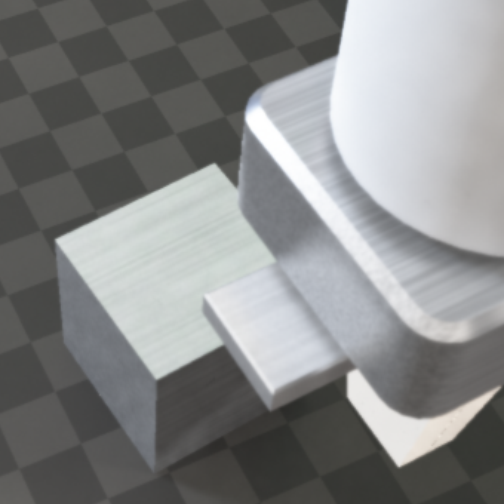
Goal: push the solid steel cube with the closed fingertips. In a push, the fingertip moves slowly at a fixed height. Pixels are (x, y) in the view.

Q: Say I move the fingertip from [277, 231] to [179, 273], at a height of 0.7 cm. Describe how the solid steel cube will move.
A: It slides, and turns counterclockwise by about 15° (seen from above).
